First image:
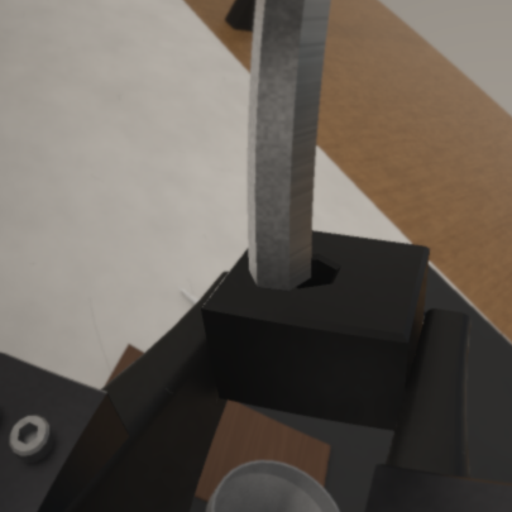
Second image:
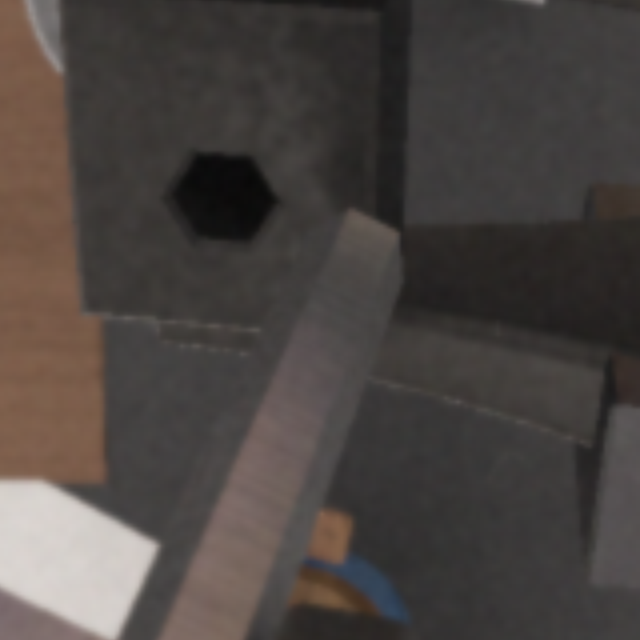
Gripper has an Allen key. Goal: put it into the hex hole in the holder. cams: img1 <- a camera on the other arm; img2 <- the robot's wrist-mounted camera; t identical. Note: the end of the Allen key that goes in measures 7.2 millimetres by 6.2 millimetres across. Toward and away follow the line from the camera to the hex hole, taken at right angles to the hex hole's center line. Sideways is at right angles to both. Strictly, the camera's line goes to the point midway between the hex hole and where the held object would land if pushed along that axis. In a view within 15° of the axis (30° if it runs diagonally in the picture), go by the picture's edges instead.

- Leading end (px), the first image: [279, 276]
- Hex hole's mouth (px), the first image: [309, 270]
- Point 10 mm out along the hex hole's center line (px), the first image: [307, 201]
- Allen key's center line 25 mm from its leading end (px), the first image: [288, 46]
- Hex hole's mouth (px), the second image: [221, 202]
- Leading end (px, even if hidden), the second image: [356, 253]
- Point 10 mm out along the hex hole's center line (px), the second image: [186, 272]
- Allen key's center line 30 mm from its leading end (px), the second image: [249, 511]
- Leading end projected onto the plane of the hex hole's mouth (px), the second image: [370, 215]
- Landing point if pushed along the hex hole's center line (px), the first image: [282, 317]

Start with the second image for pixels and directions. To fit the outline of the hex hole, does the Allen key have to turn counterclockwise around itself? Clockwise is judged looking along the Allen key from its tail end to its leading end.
Yes

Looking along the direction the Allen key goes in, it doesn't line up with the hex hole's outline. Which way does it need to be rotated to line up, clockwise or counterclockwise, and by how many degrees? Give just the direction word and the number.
counterclockwise 23

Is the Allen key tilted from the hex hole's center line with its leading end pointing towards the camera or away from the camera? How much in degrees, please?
Away, 1°

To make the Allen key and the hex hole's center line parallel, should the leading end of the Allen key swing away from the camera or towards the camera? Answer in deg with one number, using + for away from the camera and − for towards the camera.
-1

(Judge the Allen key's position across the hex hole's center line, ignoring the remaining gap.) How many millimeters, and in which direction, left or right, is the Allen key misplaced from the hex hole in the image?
10 mm, right

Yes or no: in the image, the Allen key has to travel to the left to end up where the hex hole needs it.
Yes

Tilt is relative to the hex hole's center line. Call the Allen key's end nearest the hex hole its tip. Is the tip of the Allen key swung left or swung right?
It's swung right.

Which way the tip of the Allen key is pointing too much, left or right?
It points too much to the right.
